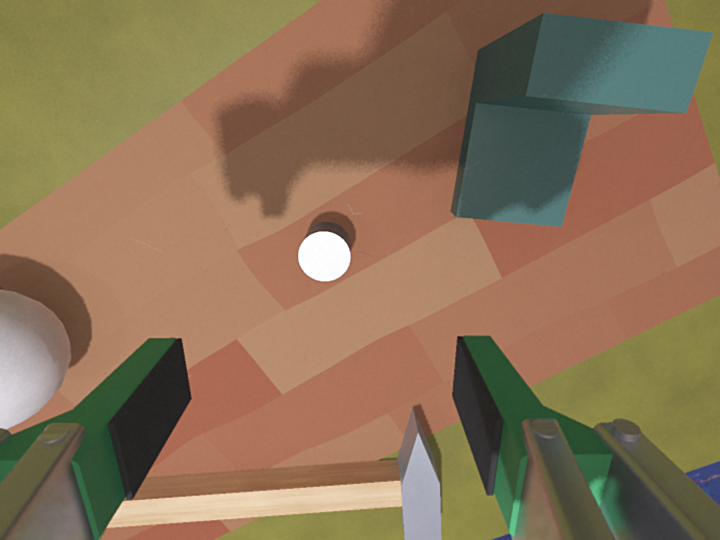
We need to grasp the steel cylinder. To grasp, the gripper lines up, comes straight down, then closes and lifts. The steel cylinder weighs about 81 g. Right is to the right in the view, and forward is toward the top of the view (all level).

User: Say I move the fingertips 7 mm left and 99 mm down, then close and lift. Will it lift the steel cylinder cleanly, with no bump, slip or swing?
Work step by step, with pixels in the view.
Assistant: Open fingertips: [246, 259] and [396, 258]
Their height above the table: 13 mm
Way in: clear.
The fingers overlap it by 8 mm from their tips.
Width at the pads: 24 mm
Once gripped, the pads press on it head-on.
Weight: about 81 g
Center of mass: [325, 250], 4 mm horizontally from the middle of where it's gripped
The pads can hold that.
Answer: Yes.

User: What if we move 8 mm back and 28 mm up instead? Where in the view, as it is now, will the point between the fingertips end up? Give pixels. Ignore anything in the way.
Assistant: [313, 464]

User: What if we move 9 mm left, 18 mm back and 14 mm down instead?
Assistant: [299, 391]

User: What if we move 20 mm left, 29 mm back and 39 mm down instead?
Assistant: [279, 375]

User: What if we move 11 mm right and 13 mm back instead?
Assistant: [358, 405]
